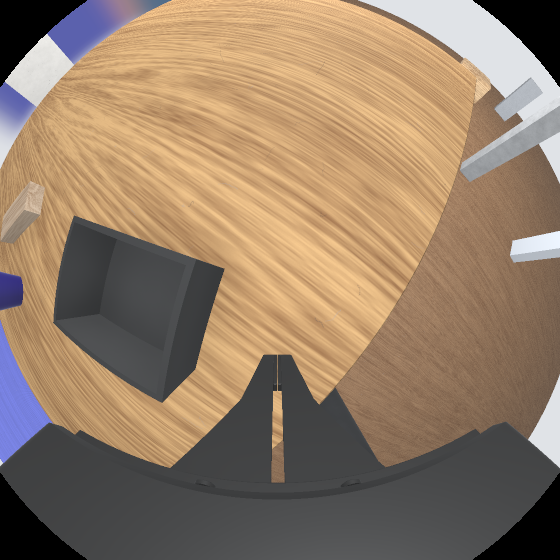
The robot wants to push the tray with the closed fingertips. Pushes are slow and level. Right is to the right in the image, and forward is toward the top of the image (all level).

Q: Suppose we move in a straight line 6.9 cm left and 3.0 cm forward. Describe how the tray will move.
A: It slides along with almost no turn.

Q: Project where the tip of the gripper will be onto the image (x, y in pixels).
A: (176, 310)

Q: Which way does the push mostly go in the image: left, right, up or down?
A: left

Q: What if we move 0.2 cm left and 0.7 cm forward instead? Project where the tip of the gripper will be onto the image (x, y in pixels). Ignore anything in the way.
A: (274, 346)

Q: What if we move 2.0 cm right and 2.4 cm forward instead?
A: (309, 320)

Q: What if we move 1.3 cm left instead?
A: (257, 357)

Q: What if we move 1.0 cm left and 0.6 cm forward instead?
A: (262, 348)

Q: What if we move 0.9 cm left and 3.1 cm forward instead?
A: (262, 311)
